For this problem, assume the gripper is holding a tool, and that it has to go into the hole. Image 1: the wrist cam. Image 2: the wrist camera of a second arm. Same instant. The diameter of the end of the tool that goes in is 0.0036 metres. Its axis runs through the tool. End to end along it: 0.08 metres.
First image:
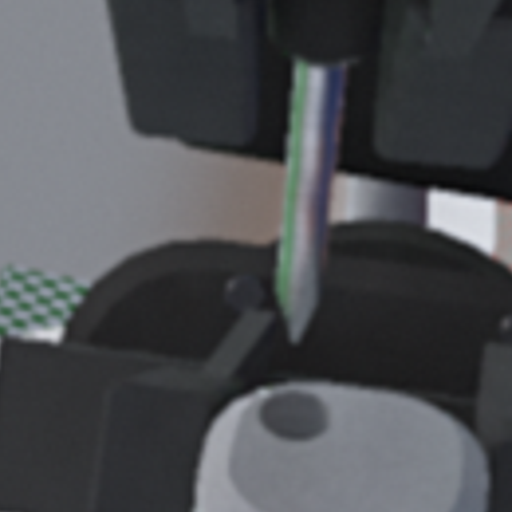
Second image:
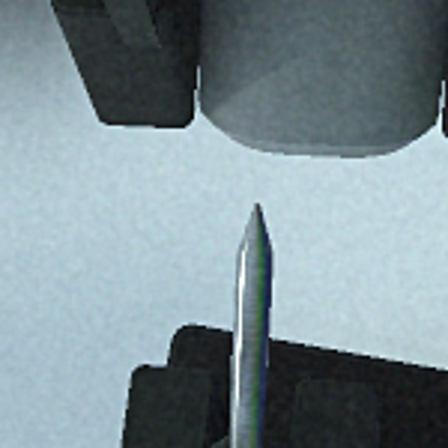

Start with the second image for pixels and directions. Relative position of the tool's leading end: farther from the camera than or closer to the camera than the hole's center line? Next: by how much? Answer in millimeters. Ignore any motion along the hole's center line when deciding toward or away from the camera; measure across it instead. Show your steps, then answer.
The second image: tip at (257, 204), hole at (268, 133)
The first image: tip at (294, 339), hole at (295, 415)
Let g be the gap along the axis, d the offset away from the second image's camera, and s the offset to the right in the second image
s ≈ -0.8 mm
In the second image it looks 6.8 mm out along the axis: 0.9 g - 0.44 d = 6.8
In the first image it looks 5.9 mm out along the axis: 0.74 g - 0.67 d - 0.05 s = 5.9
Solving: g = 7.1 mm, d = -0.9 mm
Final answer: 0.9 mm closer
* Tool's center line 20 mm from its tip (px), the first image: (314, 136)
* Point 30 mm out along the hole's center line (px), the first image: (327, 113)
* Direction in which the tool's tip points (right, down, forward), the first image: [-0.10, 0.81, 0.58]
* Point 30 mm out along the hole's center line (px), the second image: (256, 400)
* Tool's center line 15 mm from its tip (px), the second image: (251, 338)
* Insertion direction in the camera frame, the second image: [0.08, -0.91, -0.42]
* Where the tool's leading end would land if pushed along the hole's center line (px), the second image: (260, 137)
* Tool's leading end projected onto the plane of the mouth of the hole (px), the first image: (288, 406)
